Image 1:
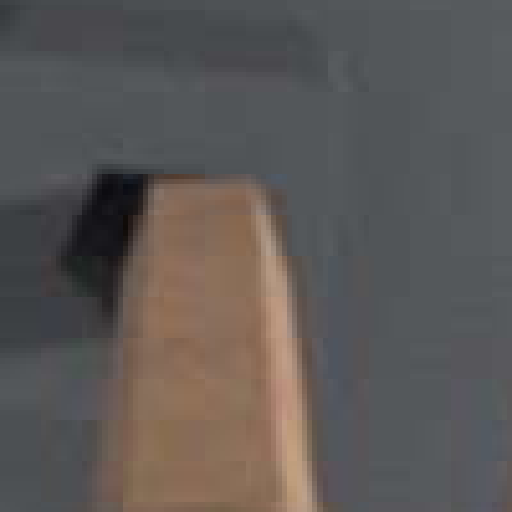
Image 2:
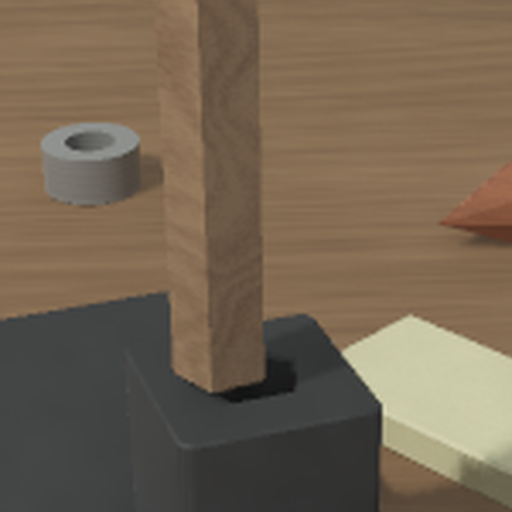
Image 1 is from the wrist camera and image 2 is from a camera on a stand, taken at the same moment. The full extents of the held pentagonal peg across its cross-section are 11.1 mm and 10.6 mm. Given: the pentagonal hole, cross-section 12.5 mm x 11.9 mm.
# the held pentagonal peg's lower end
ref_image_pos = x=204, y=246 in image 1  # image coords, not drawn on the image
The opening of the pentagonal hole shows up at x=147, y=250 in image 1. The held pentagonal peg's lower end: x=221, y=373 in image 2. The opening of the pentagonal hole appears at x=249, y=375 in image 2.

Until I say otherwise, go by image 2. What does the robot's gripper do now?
Roll the held pentagonal peg 6 degrees clockwise, as seen from its back end. Shift the held pentagonal peg 3 mm to the right and 2 mm away from the viewer. Then guide it straight in.
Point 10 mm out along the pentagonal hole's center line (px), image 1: x=143, y=288
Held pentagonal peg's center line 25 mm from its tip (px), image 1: x=204, y=351
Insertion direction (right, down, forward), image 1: [0.00, -0.13, 0.99]
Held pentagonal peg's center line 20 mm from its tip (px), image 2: x=216, y=221
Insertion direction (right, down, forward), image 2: [0.02, 0.82, 0.57]
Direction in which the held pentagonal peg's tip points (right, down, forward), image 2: [0.02, 0.82, 0.57]
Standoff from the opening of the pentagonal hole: 2 mm
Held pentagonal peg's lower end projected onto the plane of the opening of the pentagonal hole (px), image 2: x=222, y=385
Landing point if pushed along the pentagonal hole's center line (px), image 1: x=204, y=240
